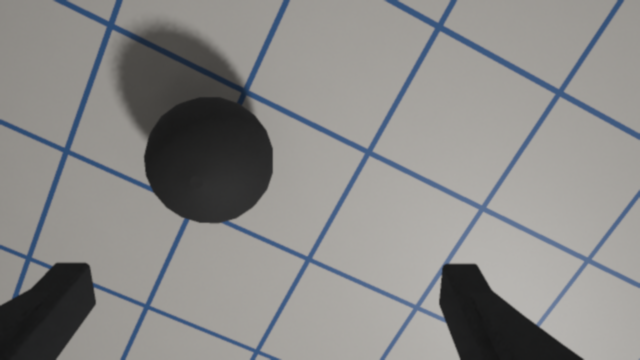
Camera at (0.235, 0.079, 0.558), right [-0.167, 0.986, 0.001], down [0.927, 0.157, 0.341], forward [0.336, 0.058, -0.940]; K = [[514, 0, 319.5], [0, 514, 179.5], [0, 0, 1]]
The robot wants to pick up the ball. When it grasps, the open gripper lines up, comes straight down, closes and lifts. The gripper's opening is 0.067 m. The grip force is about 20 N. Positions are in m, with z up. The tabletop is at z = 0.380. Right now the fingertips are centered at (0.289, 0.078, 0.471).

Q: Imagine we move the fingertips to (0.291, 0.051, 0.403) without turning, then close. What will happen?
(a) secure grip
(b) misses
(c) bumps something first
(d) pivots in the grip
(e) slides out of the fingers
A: a
